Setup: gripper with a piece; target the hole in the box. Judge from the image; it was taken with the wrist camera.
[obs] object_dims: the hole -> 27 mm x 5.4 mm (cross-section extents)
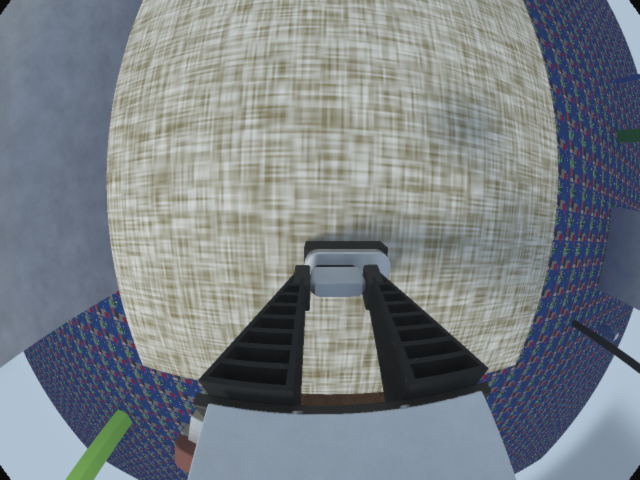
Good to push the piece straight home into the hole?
Yes. It's lined up and straight, so guide it straight in.
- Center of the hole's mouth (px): (334, 269)
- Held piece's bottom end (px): (334, 269)
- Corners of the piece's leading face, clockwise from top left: (315, 266), (353, 266), (353, 272), (315, 273)
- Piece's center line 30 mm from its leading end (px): (338, 286)
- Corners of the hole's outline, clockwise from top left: (315, 265), (354, 265), (354, 273), (315, 273)
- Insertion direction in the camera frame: [0.00, -0.20, 0.98]
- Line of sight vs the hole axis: 19°
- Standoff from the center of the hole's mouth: 1 mm
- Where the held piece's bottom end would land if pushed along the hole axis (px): (334, 269)
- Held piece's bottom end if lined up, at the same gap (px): (334, 270)
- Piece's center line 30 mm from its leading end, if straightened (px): (337, 286)
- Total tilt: 0°
